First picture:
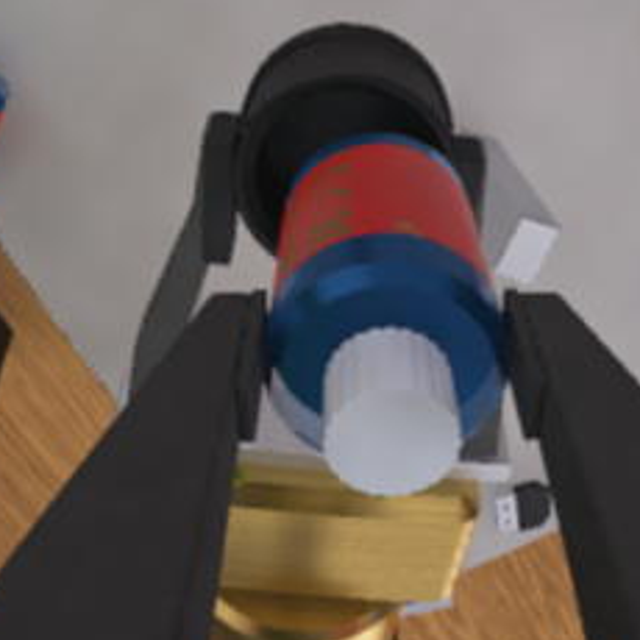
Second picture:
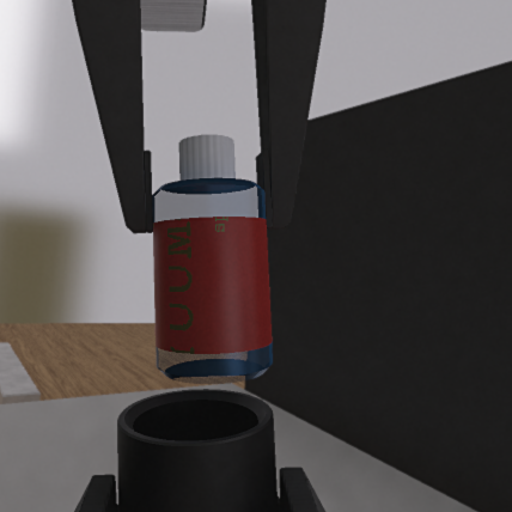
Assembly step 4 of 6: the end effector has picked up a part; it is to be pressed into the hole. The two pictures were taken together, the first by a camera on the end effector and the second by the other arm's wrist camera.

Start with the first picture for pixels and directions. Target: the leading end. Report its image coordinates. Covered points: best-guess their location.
(376, 215)

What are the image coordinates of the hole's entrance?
(345, 182)

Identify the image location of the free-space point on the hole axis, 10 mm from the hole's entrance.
(345, 206)

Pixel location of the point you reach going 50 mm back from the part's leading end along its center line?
(389, 396)

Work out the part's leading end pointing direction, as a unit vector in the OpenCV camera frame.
[0.00, -0.36, 0.93]

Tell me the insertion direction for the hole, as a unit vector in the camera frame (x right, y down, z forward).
[0.00, -0.37, 0.93]

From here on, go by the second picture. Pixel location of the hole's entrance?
(195, 411)

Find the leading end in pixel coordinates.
(214, 370)

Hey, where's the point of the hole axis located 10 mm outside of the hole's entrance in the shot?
(194, 370)

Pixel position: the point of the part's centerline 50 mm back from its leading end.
(207, 175)

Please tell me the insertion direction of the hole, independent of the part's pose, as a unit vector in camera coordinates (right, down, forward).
[0.04, 1.00, -0.09]

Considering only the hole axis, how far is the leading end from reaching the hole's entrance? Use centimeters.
1.03 cm

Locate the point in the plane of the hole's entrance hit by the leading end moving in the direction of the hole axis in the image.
(216, 412)

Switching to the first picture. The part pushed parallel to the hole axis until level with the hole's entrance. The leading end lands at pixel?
(375, 190)

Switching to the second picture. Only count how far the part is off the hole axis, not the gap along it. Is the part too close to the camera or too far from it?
Too close

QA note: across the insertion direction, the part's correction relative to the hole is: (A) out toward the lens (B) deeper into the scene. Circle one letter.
B

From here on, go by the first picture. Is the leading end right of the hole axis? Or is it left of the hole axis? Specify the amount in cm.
Right, 0.50 cm
